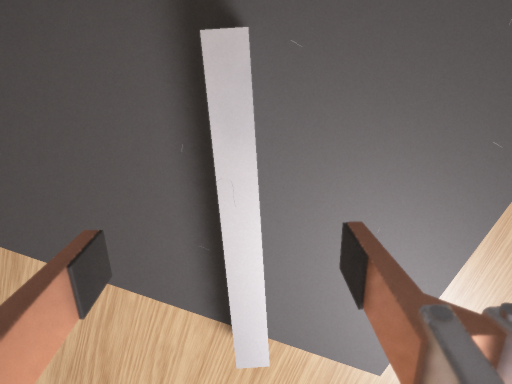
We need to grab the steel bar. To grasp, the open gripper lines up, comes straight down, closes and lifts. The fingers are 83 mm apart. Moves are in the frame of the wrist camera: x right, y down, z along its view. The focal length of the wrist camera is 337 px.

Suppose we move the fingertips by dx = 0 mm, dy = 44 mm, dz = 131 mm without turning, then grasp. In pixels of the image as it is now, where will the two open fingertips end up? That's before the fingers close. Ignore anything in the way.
[185, 280] and [297, 276]

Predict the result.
It swings in the fingers, since they grip too far from its center of mass.
